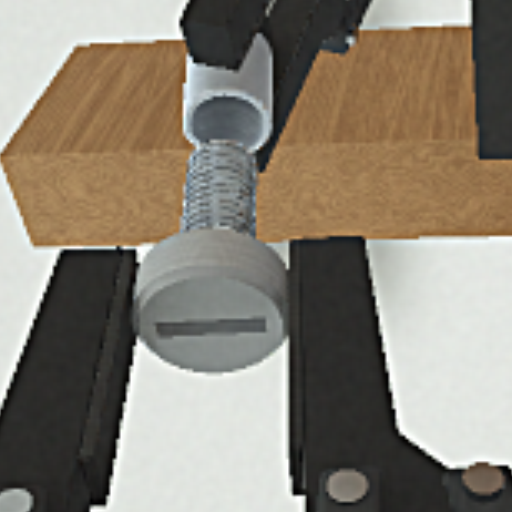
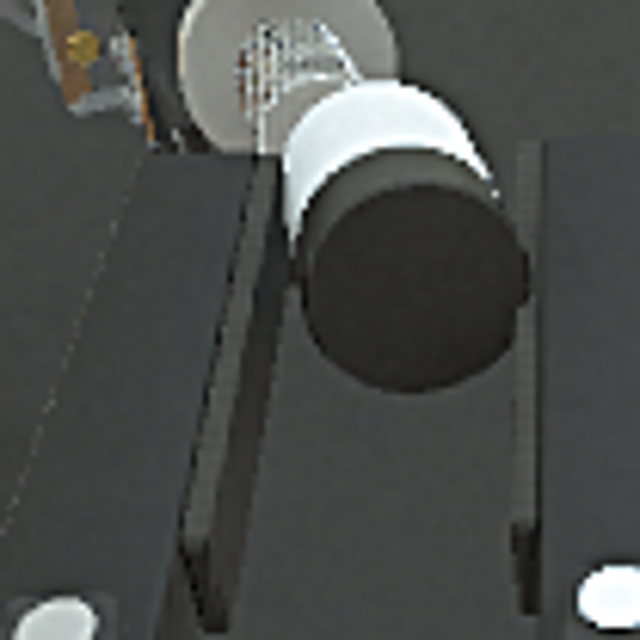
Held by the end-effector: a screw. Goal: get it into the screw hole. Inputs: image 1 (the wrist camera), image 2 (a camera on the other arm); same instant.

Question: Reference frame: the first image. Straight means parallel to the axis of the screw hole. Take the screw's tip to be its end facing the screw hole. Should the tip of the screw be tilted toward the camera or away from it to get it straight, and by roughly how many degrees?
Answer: Toward the camera, 2°

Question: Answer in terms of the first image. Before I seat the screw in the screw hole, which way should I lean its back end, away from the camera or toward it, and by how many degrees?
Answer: Away from the camera, by 2 degrees.

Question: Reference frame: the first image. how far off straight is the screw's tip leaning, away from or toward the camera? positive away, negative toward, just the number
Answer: +2°

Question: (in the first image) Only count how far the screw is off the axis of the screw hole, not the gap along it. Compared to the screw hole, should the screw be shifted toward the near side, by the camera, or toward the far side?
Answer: Toward the far side, 3.8 mm.
